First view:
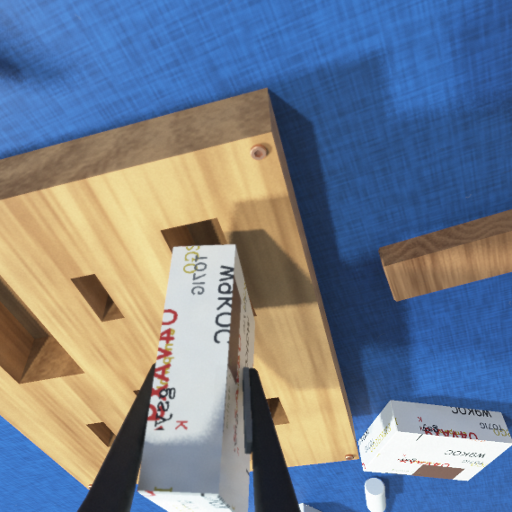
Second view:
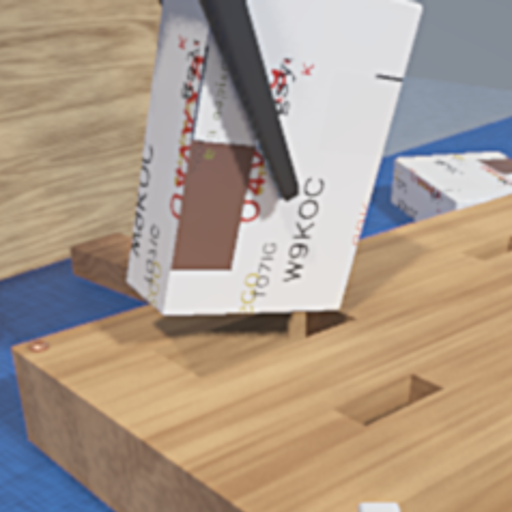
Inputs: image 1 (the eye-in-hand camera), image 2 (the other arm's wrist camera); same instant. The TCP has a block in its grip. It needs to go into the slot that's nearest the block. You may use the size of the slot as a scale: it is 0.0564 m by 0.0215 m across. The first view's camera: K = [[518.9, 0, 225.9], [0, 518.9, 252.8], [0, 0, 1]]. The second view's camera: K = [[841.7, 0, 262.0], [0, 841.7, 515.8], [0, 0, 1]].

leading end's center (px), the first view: [218, 287]
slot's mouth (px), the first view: [212, 276]
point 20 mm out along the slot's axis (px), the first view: [210, 316]
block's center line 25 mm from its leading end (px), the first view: [213, 350]
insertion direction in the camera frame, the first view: [0.01, -0.70, 0.72]
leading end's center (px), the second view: [236, 297]
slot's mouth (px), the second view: [258, 333]
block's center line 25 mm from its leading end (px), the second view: [255, 203]
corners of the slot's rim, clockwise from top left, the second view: [152, 349], [306, 296], [357, 318], [200, 378]
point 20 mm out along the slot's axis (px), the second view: [258, 262]
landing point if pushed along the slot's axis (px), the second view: [237, 333]
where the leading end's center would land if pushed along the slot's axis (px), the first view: [219, 267]

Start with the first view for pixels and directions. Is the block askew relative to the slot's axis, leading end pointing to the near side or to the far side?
near side

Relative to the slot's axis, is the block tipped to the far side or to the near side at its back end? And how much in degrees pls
12.1° to the far side

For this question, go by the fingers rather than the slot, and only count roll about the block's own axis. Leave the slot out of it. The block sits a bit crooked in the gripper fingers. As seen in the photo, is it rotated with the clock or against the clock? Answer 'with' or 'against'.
against

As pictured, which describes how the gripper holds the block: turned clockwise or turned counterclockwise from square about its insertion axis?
It's held turned counterclockwise from square.

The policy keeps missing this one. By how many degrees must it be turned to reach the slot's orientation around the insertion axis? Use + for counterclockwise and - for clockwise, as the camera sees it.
7.9°

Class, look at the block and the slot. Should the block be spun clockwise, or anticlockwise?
anticlockwise

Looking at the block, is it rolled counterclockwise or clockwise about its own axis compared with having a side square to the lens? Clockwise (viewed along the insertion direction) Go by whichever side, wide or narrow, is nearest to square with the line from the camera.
counterclockwise

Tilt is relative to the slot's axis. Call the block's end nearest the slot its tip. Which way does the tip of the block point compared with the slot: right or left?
Right

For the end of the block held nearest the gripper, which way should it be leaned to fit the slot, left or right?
right

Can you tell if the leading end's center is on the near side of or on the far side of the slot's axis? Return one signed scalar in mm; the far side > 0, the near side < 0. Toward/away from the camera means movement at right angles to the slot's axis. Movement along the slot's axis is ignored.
-5.2

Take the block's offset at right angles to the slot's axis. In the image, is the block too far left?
No

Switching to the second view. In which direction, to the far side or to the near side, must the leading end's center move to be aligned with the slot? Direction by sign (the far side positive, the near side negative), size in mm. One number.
-0.6
